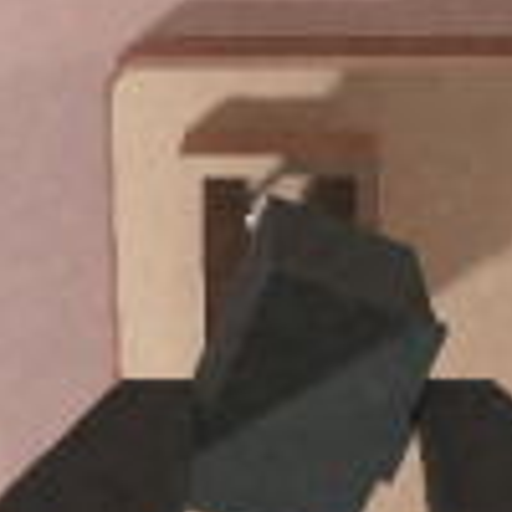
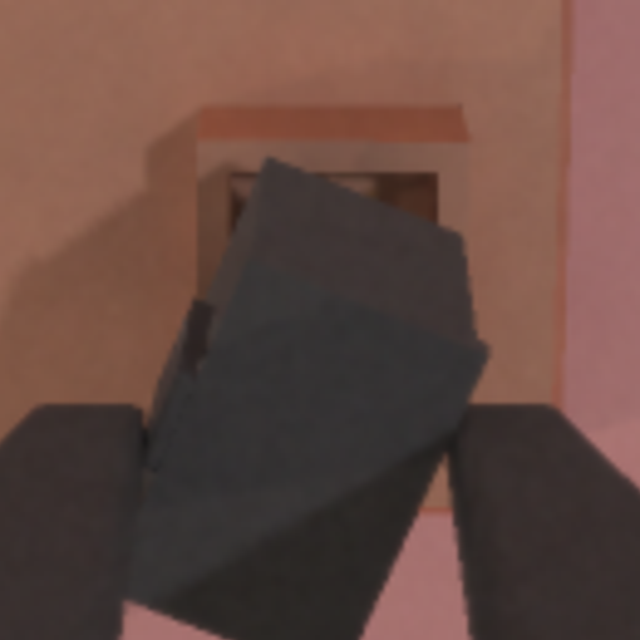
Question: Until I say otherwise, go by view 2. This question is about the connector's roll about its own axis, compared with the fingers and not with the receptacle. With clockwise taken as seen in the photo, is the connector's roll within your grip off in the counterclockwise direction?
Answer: No
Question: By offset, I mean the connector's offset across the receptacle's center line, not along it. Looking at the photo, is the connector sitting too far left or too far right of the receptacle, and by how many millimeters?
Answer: Too far left, 1.9 mm
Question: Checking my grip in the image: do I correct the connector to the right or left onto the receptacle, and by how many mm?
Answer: Right, 1.9 mm
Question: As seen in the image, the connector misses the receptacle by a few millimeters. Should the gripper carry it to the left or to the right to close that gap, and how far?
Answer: To the right, 1.9 mm
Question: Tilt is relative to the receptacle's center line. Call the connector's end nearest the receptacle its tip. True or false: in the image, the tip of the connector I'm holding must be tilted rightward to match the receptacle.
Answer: False
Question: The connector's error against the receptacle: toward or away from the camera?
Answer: Toward
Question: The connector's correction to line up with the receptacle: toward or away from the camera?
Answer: Away
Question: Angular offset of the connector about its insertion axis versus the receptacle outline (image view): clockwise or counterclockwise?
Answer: clockwise
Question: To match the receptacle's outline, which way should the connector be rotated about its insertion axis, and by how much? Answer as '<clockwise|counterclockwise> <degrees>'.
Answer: counterclockwise 22
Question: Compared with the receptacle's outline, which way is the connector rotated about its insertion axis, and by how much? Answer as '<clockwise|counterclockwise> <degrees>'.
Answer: clockwise 22
